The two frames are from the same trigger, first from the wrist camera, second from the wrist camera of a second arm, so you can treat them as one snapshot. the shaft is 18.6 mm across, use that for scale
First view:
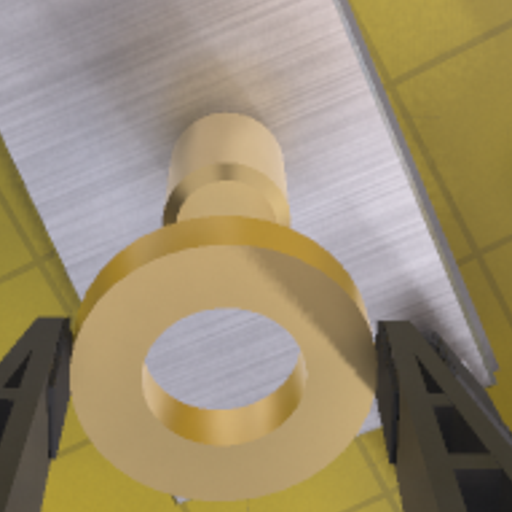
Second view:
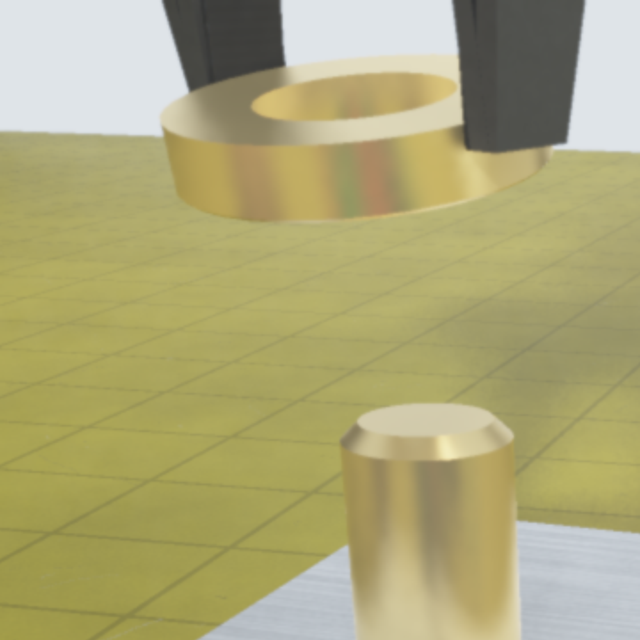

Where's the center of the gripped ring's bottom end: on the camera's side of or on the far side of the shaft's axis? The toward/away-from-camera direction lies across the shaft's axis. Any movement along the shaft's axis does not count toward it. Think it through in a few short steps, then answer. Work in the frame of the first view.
The first view: leading end at (221, 344), shaft at (226, 229)
The second view: leading end at (367, 167), shaft at (426, 419)
Let g be the gap along the axis, d the offset away from the first view's camera, and s the offset to the right in the first view
s ≈ -0.6 mm
In the first view it looks 14.2 mm out along the axis: 0.36 g + 0.93 d = 14.2
In the second view it looks 24.8 mm out along the axis: 0.97 g - 0.16 d - 0.19 s = 24.8
Solving: g = 26.3 mm, d = 5.1 mm
Final answer: Far side

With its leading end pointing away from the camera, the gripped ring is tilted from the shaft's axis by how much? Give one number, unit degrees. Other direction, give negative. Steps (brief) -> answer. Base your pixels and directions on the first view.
If it were straight, the gripped ring would be seen about 26° from end-on
It's seen about 35° from end-on
Its back end leans 35 - 26 = 9° away from the camera, so its leading end points towards the camera
Final answer: -9

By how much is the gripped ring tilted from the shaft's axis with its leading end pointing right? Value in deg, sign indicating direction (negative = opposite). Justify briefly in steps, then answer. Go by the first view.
Leading end at (221, 344)
10 mm back along its center line: (225, 394)
If it were straight, that would be at (221, 382)
The difference has a component of 4.4 px right
At about 8.52 px/mm, that's 4.4 / 8.52 = 0.5 mm
Its back end leans asin(0.5 / 10) = 3° that way, so its leading end points left
Final answer: -3
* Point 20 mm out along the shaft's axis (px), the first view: (226, 285)
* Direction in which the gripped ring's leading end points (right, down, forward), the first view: [-0.03, -0.39, 0.92]
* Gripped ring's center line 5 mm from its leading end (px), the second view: (358, 115)
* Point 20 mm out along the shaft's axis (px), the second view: (414, 228)
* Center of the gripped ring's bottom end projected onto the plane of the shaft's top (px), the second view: (385, 427)
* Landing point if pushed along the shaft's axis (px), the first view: (222, 263)
